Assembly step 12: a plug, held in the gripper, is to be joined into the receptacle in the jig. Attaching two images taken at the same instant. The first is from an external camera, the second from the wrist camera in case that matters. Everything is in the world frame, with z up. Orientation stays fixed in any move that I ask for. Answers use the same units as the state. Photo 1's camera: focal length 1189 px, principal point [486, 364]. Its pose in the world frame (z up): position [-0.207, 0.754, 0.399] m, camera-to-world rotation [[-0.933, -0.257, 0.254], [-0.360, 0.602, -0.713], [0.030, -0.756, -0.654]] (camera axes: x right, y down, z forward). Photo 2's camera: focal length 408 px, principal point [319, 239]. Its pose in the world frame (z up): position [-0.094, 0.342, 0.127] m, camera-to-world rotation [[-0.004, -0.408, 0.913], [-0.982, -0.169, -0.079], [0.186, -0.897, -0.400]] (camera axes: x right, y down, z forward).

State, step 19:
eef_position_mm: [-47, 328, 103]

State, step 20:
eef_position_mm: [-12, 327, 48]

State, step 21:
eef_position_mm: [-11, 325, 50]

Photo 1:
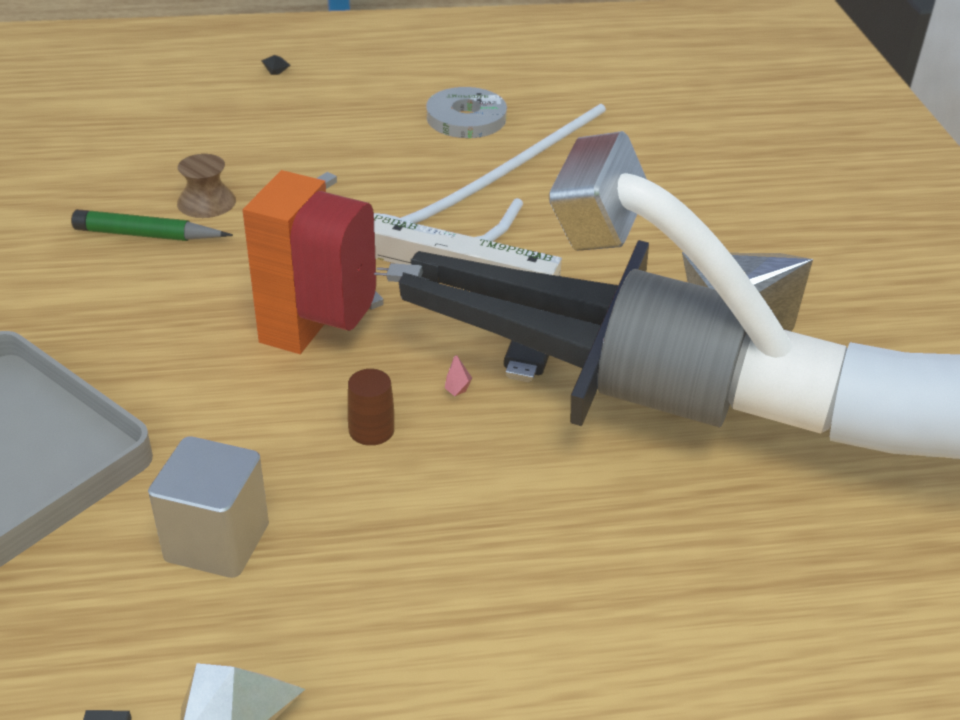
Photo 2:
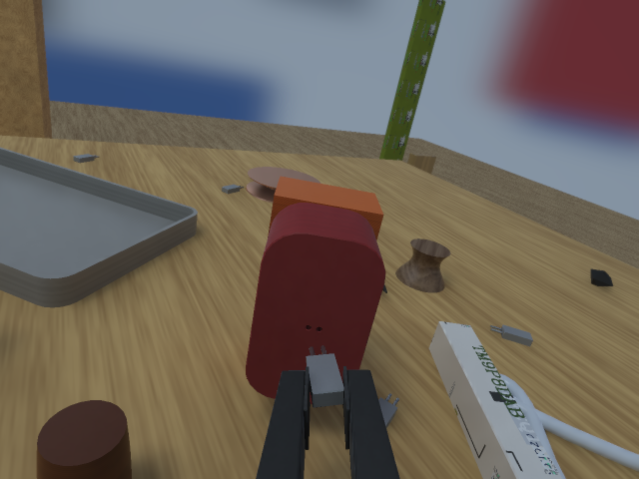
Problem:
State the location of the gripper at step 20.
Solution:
[-12, 327, 48]
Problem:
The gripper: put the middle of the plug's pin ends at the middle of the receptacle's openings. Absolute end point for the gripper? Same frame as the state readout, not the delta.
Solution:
[-3, 326, 51]
